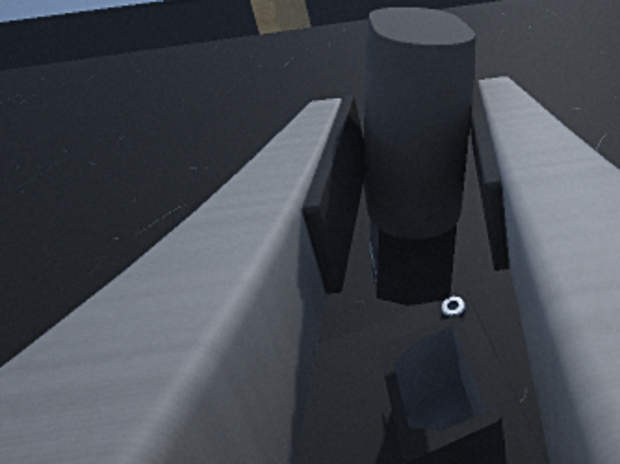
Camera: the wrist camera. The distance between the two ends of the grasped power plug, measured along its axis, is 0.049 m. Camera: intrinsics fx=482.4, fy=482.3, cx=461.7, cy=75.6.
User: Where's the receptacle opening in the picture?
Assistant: (435, 378)

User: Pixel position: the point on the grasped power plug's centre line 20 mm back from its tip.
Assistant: (411, 181)

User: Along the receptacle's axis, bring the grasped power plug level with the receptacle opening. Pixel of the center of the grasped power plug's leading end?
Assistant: (418, 328)

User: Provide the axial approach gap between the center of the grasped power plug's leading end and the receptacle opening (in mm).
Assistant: 16.0

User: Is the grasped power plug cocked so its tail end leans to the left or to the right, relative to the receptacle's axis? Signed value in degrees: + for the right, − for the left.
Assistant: 11

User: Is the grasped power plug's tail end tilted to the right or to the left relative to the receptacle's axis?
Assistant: Right

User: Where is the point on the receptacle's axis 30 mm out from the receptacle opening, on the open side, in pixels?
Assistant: (411, 254)

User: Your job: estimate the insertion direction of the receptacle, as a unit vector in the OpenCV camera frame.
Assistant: [0.11, 0.92, 0.39]

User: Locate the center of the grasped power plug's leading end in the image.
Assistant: (406, 269)

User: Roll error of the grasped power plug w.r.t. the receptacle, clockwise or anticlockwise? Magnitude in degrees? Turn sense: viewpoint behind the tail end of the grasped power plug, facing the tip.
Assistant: 4 degrees clockwise

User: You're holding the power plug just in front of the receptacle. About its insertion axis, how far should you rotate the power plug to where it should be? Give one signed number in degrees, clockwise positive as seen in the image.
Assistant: -4°

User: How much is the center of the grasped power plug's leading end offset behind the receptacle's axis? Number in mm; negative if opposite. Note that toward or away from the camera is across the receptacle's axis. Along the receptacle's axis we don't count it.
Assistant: 11.9

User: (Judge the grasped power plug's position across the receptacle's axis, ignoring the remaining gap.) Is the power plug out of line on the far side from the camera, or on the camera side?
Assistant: On the far side from the camera, 11.9 mm.
